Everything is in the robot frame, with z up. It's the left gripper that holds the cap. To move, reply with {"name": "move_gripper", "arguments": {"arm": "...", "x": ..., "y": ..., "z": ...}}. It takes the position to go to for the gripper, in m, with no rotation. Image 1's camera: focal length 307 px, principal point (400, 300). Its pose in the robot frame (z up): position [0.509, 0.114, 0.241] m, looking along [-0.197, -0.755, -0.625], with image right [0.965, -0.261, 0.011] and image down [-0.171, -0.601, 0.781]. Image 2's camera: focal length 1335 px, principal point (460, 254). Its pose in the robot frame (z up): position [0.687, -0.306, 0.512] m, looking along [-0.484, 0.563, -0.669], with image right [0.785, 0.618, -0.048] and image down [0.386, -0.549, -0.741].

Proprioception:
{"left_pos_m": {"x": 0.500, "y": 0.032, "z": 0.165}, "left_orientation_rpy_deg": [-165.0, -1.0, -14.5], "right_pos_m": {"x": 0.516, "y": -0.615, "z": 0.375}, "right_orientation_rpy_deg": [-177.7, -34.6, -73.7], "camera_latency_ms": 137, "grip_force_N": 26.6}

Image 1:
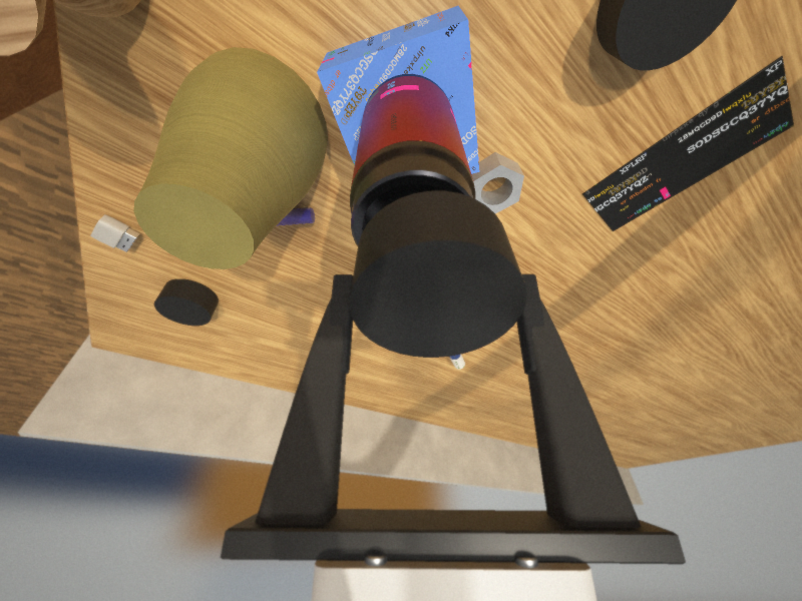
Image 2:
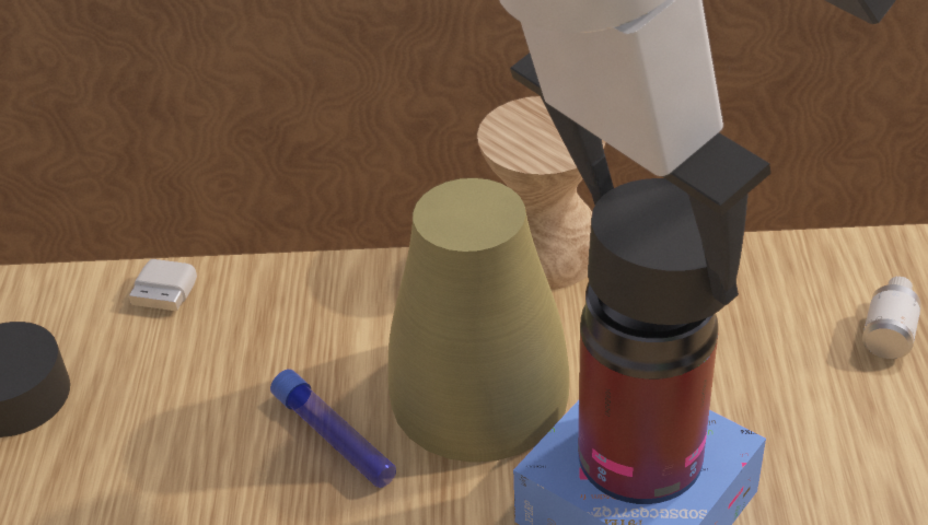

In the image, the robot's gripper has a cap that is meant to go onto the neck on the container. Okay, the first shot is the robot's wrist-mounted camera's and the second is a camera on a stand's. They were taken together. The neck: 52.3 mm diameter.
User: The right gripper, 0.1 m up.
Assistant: {"name": "move_gripper", "arguments": {"arm": "right", "x": 0.516, "y": -0.615, "z": 0.475}}
